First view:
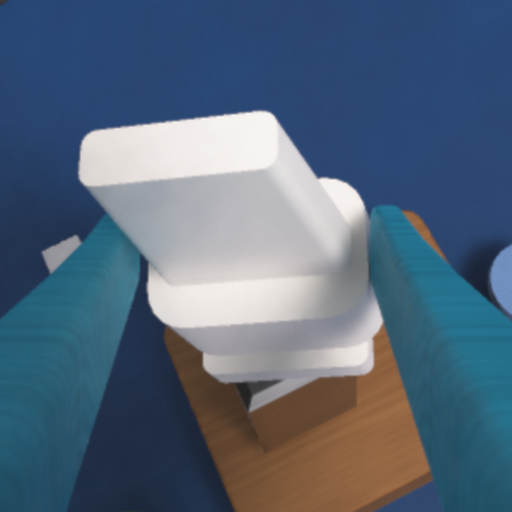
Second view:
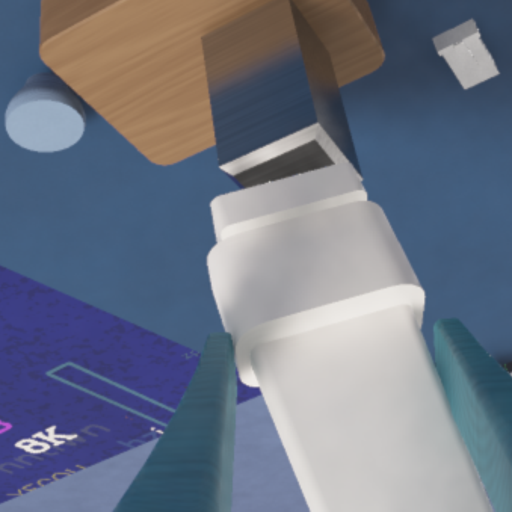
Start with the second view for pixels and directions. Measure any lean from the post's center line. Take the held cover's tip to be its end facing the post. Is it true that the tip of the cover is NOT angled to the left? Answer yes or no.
no

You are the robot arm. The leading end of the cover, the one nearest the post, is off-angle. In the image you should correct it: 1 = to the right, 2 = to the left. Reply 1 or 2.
1

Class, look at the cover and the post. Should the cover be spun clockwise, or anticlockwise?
anticlockwise

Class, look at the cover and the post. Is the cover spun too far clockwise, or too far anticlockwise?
clockwise

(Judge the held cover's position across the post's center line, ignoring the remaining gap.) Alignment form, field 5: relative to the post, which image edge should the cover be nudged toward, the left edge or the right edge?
Right edge

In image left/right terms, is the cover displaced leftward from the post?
Yes

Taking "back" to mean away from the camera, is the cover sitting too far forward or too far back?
too far back

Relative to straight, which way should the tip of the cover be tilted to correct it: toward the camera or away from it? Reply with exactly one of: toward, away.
toward
